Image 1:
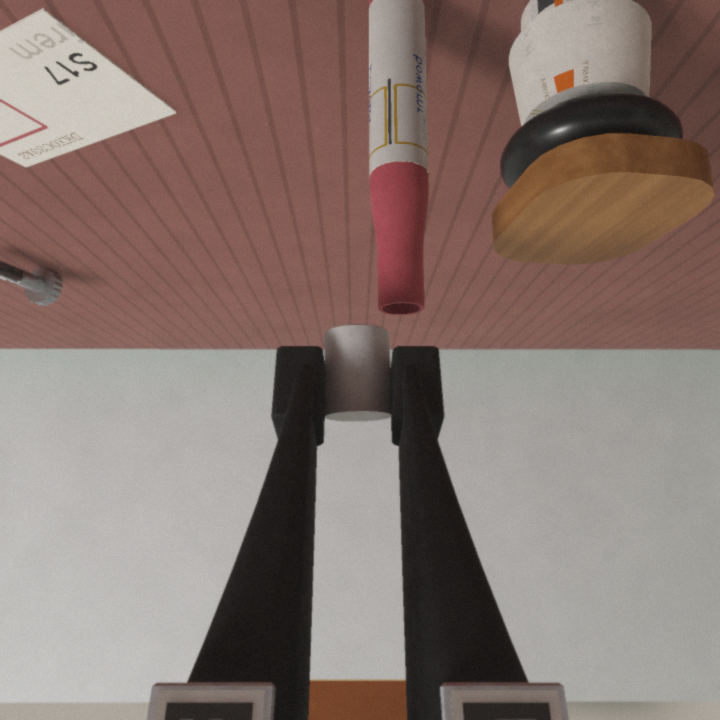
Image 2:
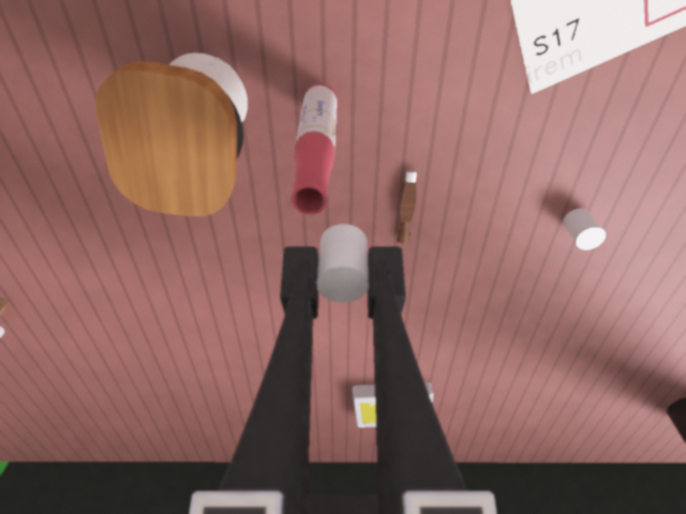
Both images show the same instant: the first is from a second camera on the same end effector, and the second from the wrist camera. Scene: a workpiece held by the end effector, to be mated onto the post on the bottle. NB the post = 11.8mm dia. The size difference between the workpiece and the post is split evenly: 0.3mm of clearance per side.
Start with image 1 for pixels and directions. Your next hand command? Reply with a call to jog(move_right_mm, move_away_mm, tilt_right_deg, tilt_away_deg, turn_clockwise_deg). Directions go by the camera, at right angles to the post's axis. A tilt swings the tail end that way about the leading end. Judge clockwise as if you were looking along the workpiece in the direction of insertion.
jog(10.9, 10.6, -1, 2, 0)
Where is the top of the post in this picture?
[401, 308]
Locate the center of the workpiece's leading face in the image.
[356, 333]
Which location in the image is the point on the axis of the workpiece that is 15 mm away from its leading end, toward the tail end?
[358, 396]
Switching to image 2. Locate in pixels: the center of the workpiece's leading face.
[343, 242]
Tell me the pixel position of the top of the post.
[309, 200]
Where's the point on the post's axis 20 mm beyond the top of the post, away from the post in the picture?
[305, 237]
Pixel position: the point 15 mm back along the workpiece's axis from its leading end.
[342, 274]
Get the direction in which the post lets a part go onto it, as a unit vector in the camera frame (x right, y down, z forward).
[0.00, -0.64, 0.77]
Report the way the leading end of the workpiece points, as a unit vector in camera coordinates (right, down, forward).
[0.02, -0.67, 0.74]
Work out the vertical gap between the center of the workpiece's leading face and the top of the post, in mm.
9.0 mm
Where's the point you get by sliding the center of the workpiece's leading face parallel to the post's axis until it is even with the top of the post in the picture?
[343, 225]
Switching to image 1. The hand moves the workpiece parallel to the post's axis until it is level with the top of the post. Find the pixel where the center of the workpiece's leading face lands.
[356, 296]
